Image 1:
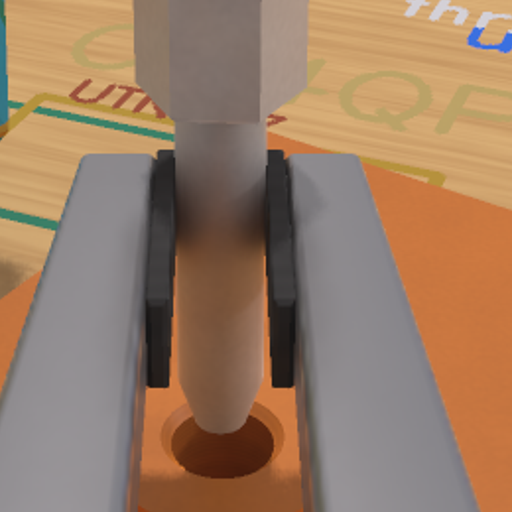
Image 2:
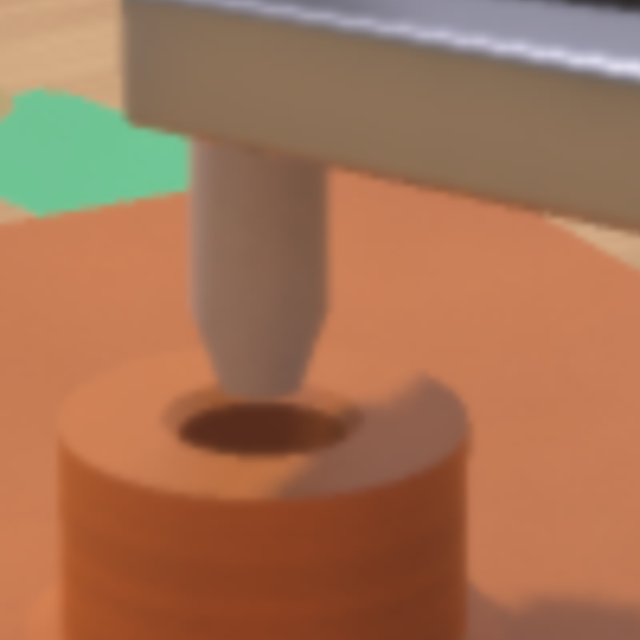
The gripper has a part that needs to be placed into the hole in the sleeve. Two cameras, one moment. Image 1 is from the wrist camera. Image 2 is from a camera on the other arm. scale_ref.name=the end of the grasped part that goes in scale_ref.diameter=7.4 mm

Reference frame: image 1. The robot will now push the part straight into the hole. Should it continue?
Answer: Yes. It's lined up and straight, so push it straight in.
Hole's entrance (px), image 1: x=222, y=435
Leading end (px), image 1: x=220, y=416
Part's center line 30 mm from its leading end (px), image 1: x=220, y=108
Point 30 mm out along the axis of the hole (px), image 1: x=223, y=131
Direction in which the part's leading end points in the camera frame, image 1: [0.00, 0.93, 0.36]
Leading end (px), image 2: x=260, y=383
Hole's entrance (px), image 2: x=262, y=418
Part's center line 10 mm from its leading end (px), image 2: x=259, y=206
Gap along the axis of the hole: 2 mm
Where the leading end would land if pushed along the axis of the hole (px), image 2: x=260, y=419
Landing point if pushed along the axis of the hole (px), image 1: x=220, y=435
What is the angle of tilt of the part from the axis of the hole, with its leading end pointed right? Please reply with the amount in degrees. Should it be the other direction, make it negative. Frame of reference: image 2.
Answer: 0
